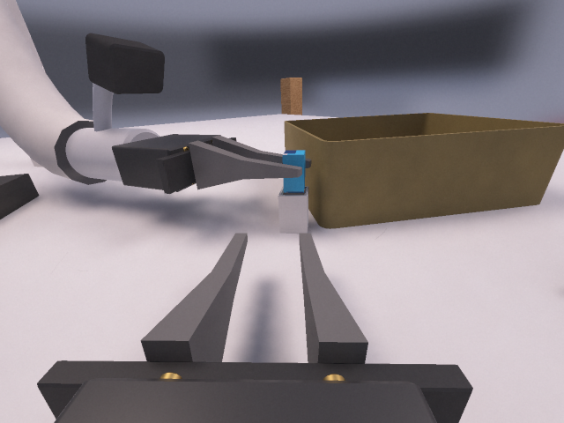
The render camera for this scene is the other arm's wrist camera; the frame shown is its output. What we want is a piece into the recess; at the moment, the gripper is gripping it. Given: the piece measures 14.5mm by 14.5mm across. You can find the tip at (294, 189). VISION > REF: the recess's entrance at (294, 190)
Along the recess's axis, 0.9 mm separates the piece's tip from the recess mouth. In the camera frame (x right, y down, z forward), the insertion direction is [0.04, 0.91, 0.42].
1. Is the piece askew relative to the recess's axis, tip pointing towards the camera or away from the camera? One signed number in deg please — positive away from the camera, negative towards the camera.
0
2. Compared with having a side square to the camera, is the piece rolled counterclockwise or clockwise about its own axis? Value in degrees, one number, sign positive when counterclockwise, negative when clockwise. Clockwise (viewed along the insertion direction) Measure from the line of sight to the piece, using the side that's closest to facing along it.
-6
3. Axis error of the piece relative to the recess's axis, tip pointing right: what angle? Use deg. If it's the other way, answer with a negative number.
0
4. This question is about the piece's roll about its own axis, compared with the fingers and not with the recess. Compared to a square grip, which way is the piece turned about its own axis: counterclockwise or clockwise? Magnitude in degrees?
14 deg counterclockwise
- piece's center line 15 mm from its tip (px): (294, 169)
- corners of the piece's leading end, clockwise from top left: (286, 186), (304, 186), (303, 193), (284, 192)
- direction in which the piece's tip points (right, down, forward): [0.03, 0.91, 0.42]
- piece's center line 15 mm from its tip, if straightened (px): (294, 169)
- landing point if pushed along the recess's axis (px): (294, 190)
